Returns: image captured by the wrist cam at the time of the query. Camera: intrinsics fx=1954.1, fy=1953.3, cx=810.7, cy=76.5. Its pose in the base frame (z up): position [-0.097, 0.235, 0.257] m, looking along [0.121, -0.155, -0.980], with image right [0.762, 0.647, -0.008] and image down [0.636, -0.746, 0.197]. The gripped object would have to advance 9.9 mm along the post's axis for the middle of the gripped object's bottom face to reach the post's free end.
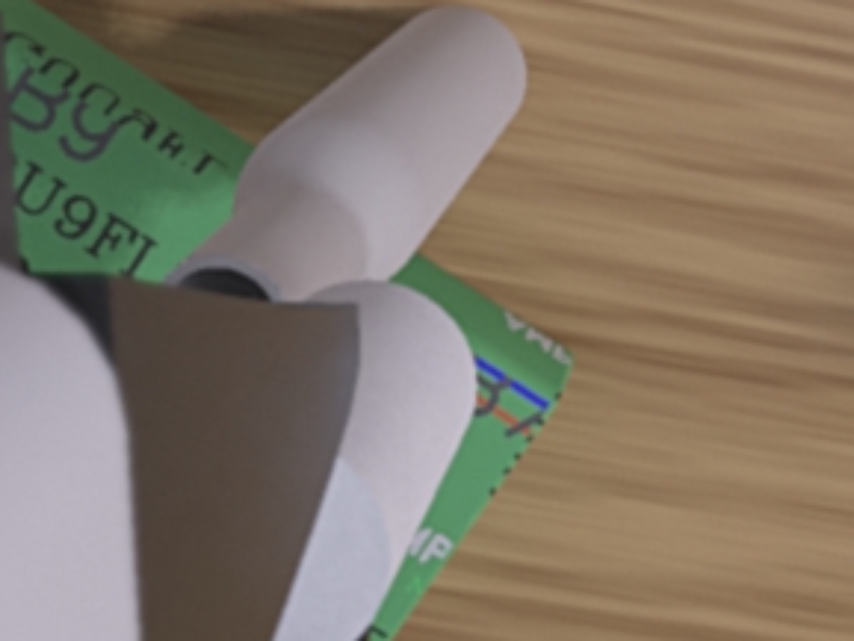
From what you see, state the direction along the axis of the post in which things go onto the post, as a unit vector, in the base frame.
[0.00, 0.00, -1.00]
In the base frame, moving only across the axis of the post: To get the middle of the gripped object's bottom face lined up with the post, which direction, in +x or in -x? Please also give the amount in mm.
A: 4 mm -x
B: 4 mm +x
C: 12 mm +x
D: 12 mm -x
D
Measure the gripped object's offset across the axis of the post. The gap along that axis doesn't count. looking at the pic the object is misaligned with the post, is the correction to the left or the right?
to the left
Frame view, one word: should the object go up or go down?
up
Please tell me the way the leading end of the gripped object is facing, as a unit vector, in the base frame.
[0.00, 0.00, -1.00]
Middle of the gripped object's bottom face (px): (371, 380)
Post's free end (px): (220, 322)
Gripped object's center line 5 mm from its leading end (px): (356, 403)
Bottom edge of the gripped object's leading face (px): (375, 479)
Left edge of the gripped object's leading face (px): (265, 380)
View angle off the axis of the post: 25 degrees
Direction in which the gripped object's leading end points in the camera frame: [0.01, -0.20, 0.98]
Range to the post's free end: 17.0 cm
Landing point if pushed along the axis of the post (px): (398, 338)
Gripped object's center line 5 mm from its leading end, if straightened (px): (356, 403)
